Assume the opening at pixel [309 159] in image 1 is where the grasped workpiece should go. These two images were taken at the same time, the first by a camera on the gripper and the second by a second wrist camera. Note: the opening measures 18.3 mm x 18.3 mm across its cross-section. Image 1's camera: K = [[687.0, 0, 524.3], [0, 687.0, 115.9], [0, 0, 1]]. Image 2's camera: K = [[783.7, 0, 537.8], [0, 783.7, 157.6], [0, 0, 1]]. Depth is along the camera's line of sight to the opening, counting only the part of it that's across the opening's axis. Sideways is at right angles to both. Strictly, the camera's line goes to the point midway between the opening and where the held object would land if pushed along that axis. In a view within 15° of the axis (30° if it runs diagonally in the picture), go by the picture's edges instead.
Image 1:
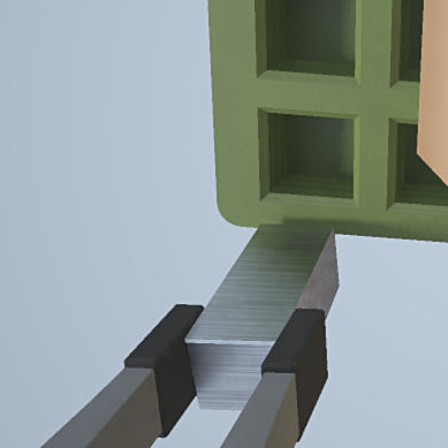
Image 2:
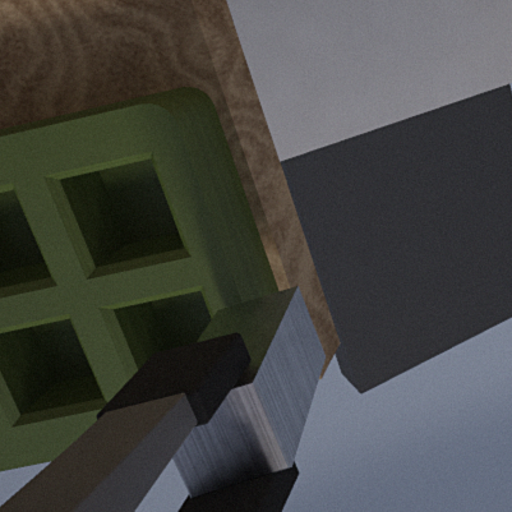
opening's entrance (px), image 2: [169, 344]

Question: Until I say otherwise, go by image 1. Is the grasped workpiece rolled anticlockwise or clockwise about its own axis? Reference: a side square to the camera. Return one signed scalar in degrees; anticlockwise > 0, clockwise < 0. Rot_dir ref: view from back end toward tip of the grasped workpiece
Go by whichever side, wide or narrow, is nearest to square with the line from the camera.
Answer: 27.5
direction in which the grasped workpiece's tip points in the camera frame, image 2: [-0.12, -0.23, 0.97]
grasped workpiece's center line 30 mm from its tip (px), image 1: [250, 351]

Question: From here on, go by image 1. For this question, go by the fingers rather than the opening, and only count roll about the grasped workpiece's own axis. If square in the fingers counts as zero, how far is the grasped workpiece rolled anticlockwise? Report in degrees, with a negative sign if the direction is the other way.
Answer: 0.0

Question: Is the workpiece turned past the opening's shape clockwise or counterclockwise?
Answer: counterclockwise
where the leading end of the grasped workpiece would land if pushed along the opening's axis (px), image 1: [303, 250]

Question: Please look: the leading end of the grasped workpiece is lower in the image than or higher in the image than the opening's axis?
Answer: lower

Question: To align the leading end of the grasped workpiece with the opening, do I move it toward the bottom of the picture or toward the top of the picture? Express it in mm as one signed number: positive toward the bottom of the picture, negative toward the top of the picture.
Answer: -22
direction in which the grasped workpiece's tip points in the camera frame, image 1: [0.00, -0.40, 0.92]
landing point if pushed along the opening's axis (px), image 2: [276, 328]
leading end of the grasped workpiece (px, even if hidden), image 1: [301, 254]
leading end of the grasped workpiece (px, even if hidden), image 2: [273, 332]
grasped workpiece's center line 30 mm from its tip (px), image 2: [232, 417]

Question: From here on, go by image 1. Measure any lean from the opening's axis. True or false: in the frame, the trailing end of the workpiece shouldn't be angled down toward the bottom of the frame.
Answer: True

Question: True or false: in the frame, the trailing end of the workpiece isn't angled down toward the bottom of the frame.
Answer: False

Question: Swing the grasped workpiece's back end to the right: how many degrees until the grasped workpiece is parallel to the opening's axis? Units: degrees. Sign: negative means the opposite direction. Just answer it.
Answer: -0.3

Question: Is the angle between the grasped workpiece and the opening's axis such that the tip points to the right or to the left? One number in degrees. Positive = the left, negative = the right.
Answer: 0.3
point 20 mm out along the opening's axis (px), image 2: [115, 403]
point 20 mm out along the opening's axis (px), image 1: [275, 195]

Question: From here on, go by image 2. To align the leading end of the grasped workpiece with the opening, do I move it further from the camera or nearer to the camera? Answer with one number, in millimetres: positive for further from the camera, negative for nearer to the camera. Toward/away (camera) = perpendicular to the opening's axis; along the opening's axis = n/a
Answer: 17

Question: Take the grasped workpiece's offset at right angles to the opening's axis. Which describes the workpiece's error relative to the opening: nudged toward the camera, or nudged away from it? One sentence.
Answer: It's nudged toward the camera.
